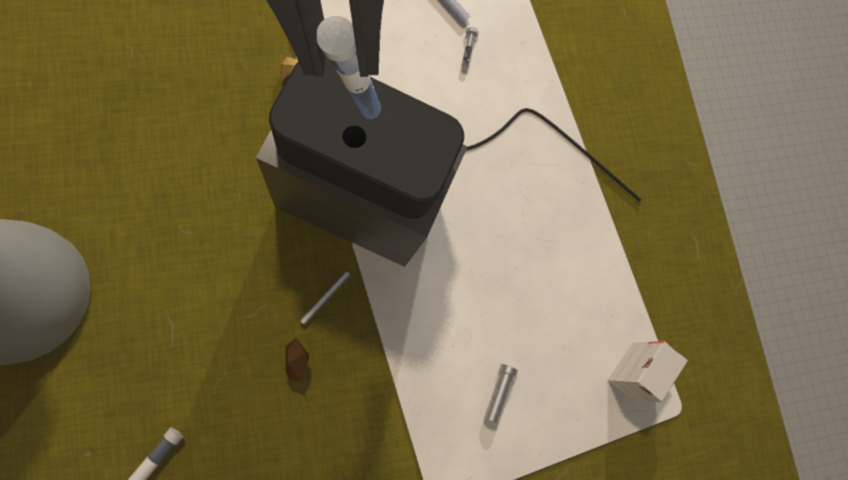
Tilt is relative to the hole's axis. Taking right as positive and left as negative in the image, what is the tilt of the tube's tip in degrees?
9°
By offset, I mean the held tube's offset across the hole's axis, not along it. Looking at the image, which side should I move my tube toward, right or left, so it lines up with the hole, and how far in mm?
Left, 5.6 mm
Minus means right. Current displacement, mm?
-5.6 mm
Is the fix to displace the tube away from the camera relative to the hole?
Yes
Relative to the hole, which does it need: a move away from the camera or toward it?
away
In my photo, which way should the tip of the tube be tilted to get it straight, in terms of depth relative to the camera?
Toward the camera
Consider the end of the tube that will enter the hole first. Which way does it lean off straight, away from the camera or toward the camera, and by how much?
Away from the camera, 12°
